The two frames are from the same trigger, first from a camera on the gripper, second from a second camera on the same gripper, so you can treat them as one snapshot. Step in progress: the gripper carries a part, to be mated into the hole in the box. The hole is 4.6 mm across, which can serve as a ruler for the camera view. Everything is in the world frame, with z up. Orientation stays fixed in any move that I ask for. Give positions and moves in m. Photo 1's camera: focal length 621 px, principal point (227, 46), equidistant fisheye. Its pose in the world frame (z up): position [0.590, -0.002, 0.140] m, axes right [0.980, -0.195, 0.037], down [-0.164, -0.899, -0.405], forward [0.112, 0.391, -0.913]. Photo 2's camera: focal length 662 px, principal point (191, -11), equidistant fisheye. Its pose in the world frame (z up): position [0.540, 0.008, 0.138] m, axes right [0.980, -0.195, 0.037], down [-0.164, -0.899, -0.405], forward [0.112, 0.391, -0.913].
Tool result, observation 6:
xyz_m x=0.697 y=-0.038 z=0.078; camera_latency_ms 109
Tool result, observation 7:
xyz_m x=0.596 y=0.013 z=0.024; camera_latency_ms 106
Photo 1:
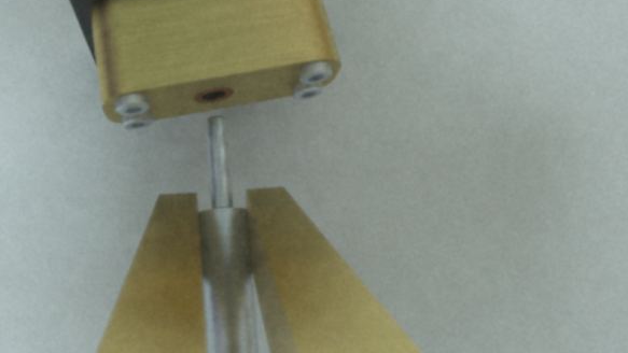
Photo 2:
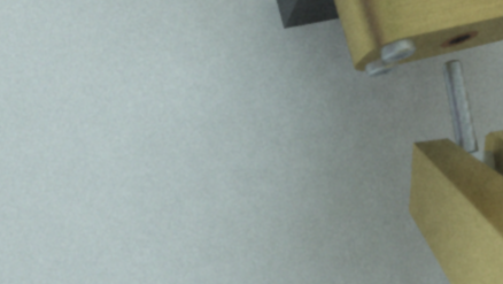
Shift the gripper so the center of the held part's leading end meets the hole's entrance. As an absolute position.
x=0.596 y=0.015 z=0.030
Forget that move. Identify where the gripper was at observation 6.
x=0.697 y=-0.038 z=0.078
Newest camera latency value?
106 ms
